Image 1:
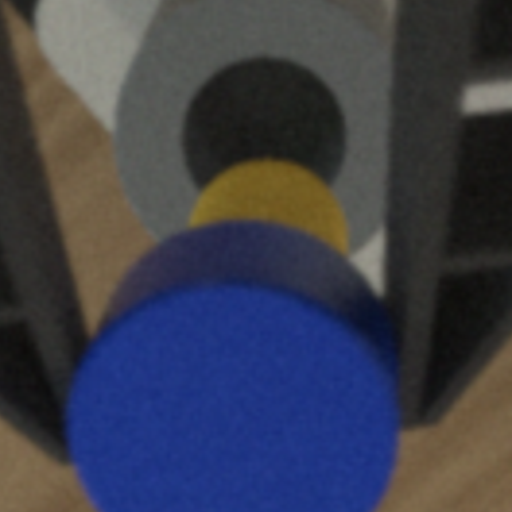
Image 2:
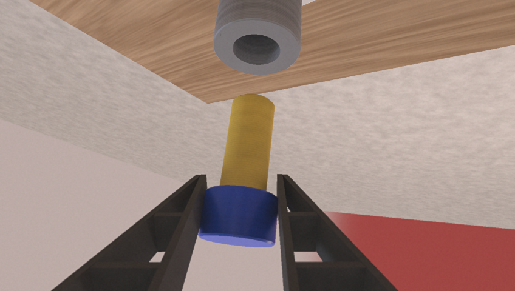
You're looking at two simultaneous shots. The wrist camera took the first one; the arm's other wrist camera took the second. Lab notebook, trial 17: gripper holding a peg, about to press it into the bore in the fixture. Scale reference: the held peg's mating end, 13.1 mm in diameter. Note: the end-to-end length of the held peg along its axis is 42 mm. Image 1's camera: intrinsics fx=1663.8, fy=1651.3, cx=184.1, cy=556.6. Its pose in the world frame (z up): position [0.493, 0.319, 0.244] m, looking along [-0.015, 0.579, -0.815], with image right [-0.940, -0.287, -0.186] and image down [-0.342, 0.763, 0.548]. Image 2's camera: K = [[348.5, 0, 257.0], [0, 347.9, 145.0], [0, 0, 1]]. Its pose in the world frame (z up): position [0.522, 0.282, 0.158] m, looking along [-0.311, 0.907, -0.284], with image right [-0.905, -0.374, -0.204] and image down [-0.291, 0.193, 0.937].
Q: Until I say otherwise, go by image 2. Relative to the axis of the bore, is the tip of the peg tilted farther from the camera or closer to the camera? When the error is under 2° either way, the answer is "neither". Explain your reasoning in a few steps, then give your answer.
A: If it were straight, the peg would be seen about 61° from end-on
It's seen about 61° from end-on
Its rear end leans 61 - 61 = 0°
Answer: neither
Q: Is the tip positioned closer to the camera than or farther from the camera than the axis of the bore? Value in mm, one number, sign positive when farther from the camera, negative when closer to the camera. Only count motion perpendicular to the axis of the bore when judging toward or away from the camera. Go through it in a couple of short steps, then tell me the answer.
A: Image 2: tip at (253, 103), bore at (256, 50)
Image 1: tip at (268, 235), bore at (263, 141)
Let g be the gap along the axis, d the offset away from image 2's camera, and s the offset to the right in image 2
s ≈ 0.6 mm
In image 2 it looks 15.7 mm out along the axis: 0.79 g + 0.61 d = 15.7
In image 1 it looks 7.6 mm out along the axis: 0.23 g + 0.97 d - 0.1 s = 7.6
Solving: g = 16.9 mm, d = 3.9 mm
Answer: +3.9
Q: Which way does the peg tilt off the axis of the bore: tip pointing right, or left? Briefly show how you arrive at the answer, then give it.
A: Tip at (253, 103)
30 mm back along its center line: (241, 198)
If it were straight, that would be at (245, 198)
The difference has a component of 3.9 px left
At about 3.63 px/mm, that's 3.9 / 3.63 = 1.1 mm
Its rear end leans asin(1.1 / 30) = 2° that way, so its tip points right
Answer: right
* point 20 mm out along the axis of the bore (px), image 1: (259, 200)
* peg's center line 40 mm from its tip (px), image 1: (233, 426)
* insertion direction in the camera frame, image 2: [0.07, -0.92, 0.38]
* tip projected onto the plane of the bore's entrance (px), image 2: (257, 58)
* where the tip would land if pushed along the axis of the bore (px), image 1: (271, 183)
